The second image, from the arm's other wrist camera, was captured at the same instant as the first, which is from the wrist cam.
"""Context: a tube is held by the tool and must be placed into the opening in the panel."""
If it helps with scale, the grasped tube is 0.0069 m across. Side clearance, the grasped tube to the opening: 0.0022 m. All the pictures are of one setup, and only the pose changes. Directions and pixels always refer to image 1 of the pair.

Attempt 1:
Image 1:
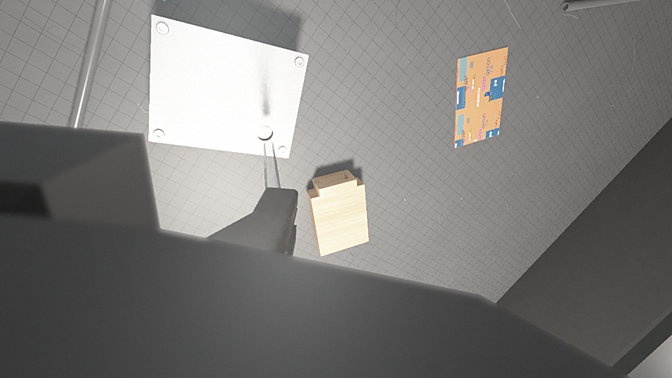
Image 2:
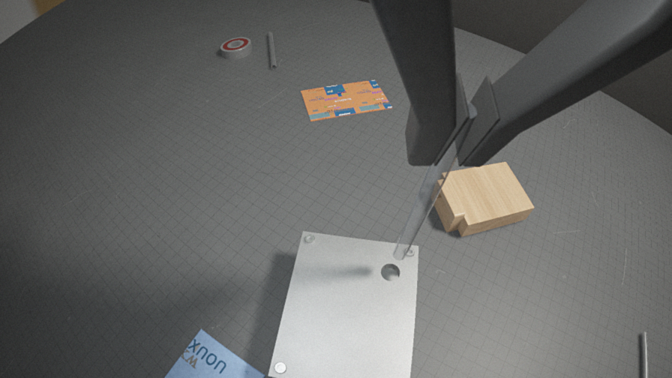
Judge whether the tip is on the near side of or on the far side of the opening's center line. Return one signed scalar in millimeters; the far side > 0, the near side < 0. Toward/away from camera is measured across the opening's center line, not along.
0.6

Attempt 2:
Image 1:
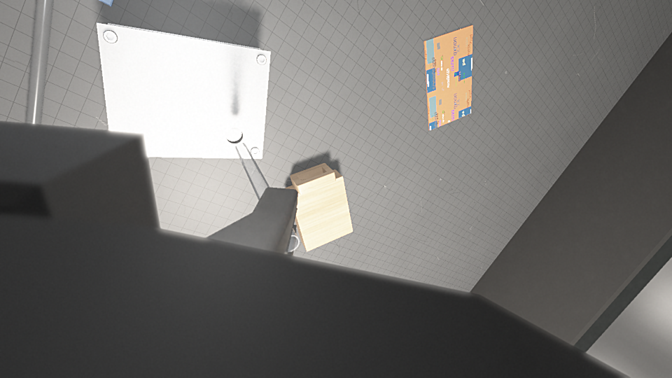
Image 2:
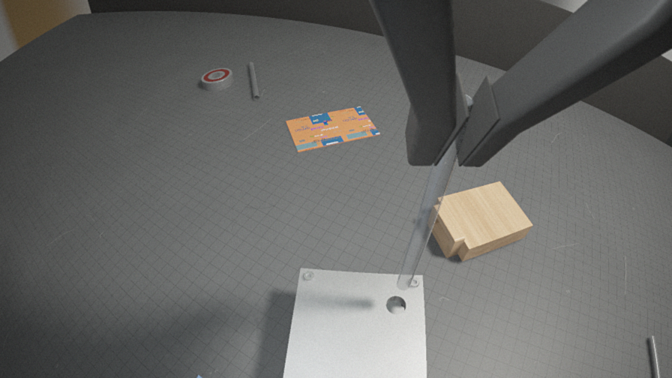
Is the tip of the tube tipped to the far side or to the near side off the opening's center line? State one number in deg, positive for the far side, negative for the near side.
0
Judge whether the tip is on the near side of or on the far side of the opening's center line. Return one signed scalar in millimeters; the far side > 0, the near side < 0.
-0.2

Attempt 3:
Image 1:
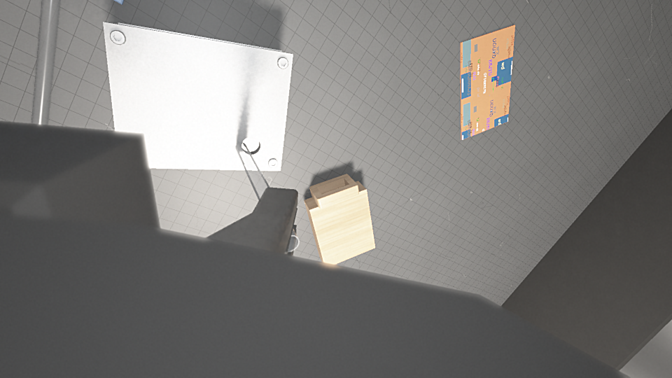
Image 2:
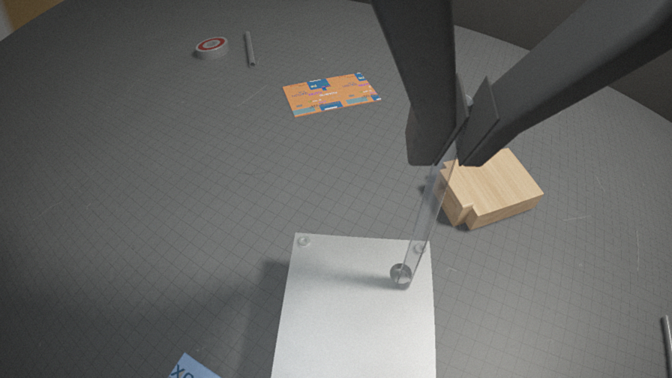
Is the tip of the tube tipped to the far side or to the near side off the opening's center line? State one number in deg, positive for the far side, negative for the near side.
-1
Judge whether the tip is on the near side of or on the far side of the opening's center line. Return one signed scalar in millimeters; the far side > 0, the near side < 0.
-1.3

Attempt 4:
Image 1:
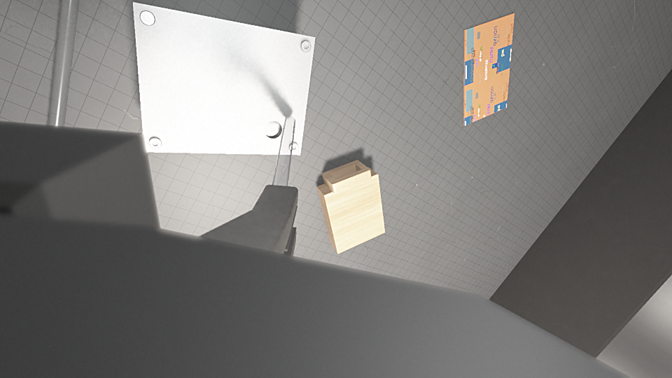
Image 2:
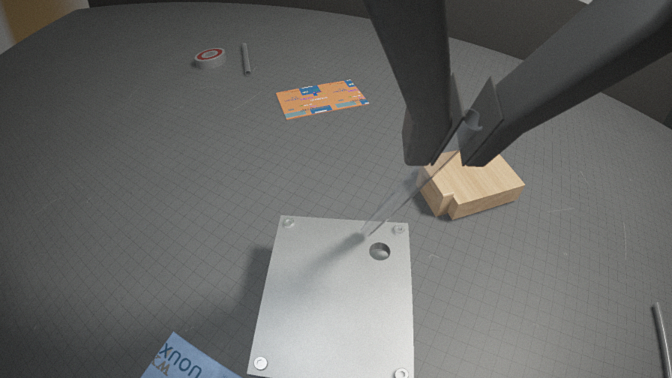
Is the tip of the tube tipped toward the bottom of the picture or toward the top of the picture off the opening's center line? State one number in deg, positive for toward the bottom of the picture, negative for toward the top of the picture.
-9
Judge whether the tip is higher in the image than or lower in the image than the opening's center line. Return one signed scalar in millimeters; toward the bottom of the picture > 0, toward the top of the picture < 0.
-6.0

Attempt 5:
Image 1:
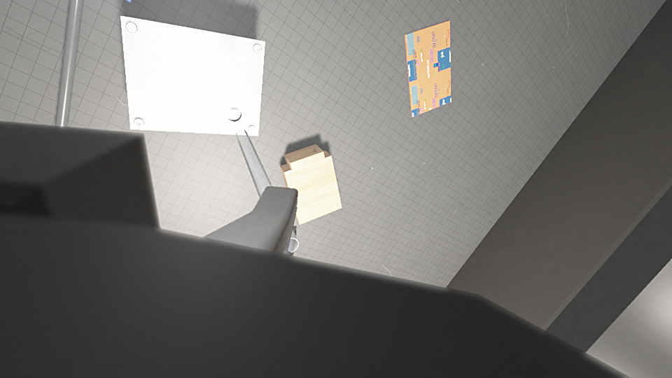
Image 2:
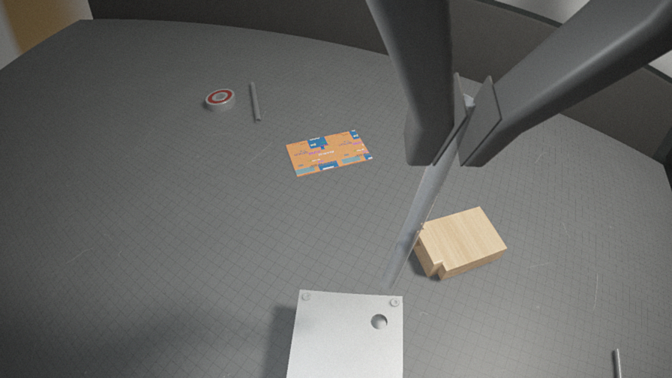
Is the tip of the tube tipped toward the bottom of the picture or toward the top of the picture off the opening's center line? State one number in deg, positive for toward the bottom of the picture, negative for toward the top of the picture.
-5
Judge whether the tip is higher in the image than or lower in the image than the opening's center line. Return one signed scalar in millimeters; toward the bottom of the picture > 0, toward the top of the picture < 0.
-4.4
